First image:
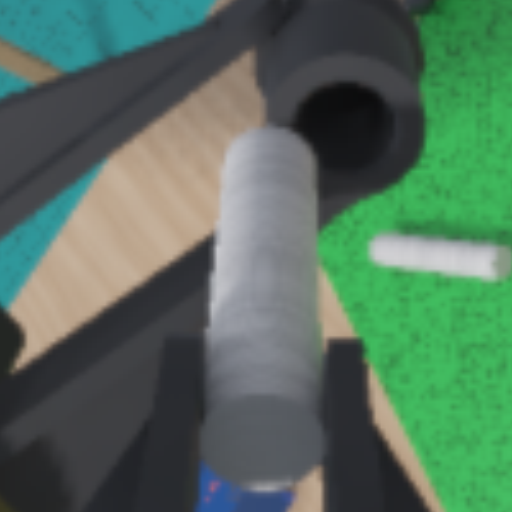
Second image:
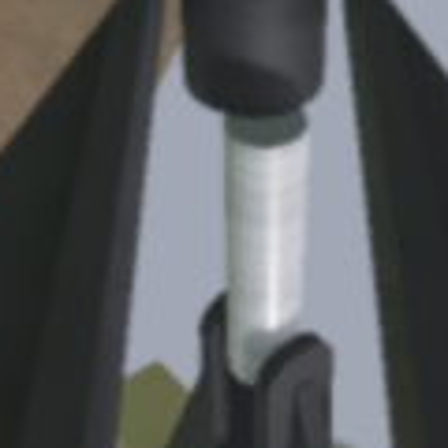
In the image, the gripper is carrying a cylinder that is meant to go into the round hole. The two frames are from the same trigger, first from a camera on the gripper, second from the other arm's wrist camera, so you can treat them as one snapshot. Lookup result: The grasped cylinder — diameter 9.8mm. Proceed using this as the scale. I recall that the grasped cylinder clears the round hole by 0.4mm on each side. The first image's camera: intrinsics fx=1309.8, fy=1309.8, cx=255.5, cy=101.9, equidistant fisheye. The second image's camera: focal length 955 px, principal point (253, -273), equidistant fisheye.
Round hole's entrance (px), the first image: (345, 130)
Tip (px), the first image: (269, 167)
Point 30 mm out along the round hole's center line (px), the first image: (359, 282)
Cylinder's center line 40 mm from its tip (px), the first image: (263, 395)
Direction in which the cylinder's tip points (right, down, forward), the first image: [0.02, -0.42, 0.91]
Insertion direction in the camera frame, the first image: [0.02, -0.42, 0.91]
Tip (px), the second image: (265, 121)
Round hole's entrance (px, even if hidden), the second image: (253, 74)
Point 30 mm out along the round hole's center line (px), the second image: (253, 242)
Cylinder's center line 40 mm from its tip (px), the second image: (263, 334)
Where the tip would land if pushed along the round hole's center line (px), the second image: (265, 120)
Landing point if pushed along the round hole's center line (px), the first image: (269, 167)
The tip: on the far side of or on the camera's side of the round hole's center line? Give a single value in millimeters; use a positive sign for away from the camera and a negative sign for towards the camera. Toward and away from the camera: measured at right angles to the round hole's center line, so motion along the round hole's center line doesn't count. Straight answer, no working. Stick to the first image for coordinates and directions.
4.1
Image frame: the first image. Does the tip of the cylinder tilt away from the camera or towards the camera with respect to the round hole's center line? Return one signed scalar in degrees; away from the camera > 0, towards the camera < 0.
0
